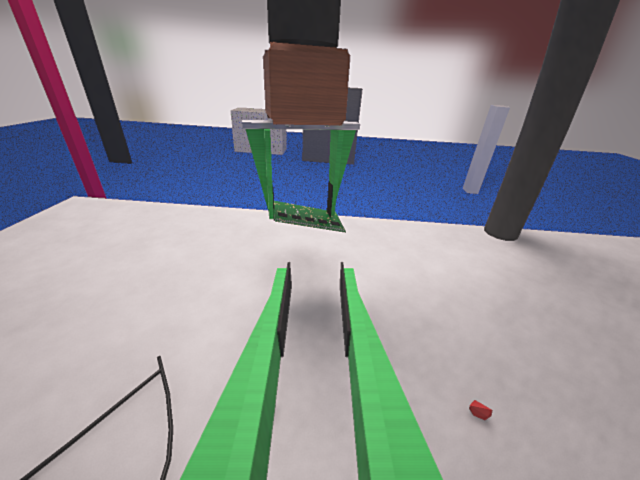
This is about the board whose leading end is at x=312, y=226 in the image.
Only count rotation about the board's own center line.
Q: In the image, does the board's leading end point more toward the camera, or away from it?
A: Toward

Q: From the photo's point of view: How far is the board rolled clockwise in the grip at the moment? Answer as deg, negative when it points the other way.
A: 13

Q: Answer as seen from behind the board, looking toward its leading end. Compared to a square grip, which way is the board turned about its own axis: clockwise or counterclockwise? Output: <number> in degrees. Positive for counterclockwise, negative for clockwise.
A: 13
